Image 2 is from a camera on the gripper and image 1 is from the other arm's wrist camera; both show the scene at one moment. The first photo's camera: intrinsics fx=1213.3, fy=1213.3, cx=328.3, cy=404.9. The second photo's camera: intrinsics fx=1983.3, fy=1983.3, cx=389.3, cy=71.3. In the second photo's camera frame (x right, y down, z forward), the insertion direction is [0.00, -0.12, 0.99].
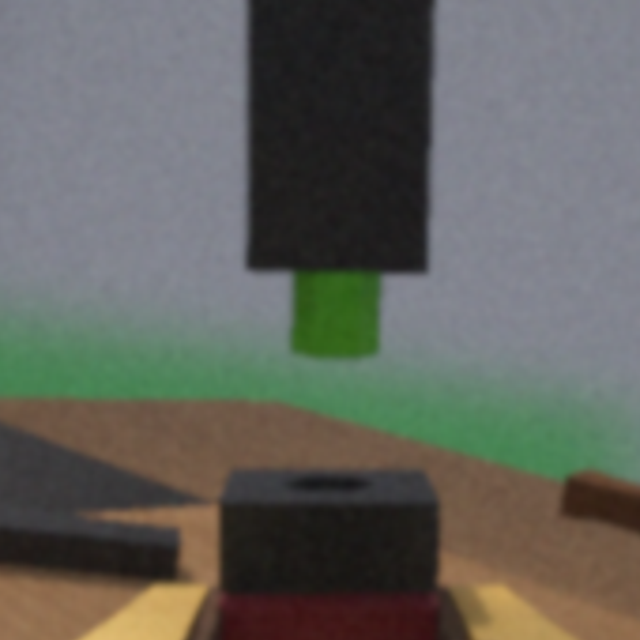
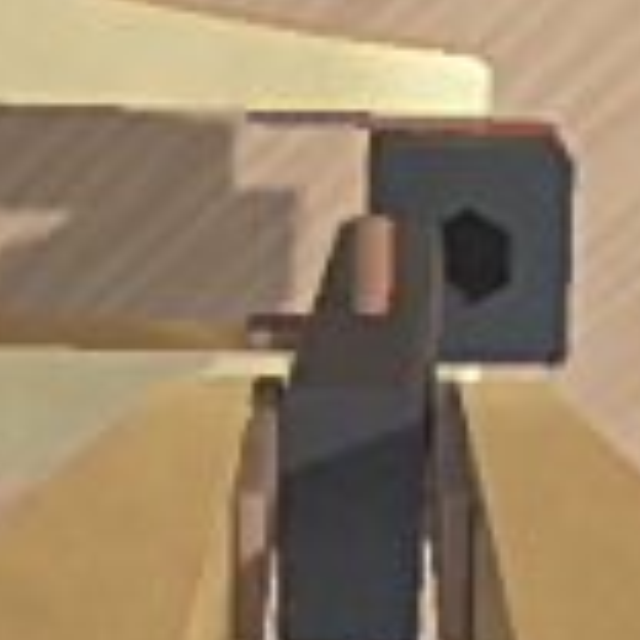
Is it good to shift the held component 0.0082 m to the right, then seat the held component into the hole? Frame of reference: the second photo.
No. Tilt the held component's rear end 2° to the right, pivoting on its tip. Then make that move, and guide it straight in.
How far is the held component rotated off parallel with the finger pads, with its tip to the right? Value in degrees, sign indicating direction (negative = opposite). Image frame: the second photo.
3
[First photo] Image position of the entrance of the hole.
[328, 484]
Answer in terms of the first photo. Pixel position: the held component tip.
[335, 354]
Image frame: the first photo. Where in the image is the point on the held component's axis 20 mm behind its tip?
[338, 163]
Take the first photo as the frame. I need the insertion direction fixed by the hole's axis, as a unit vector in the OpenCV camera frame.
[0.00, 0.99, 0.11]
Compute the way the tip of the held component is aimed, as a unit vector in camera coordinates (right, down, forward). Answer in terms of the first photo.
[-0.01, 0.99, 0.15]
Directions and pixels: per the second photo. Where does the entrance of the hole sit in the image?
[467, 257]
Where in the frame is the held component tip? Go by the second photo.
[391, 294]
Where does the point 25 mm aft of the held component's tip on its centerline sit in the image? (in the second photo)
[378, 363]
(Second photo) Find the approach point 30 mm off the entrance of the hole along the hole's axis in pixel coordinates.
[479, 325]
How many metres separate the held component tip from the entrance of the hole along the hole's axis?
0.0155 m
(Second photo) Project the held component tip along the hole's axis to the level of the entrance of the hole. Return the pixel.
[391, 262]
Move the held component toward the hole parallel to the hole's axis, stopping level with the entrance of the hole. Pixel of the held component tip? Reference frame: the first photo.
[335, 497]
